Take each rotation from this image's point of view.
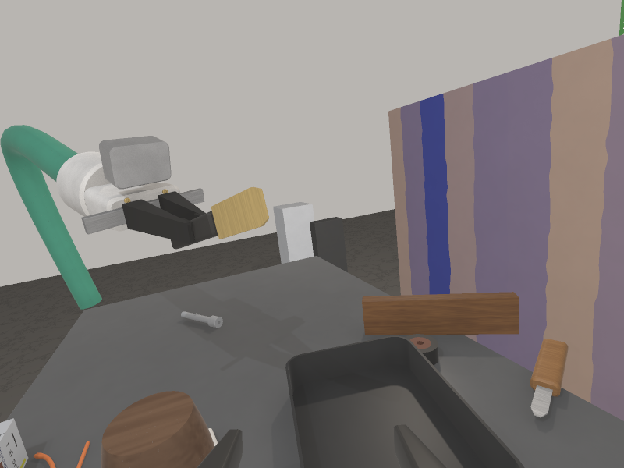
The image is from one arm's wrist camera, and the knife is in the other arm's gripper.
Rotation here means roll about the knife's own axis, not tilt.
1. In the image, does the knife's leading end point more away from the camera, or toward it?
toward

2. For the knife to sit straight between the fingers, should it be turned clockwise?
no
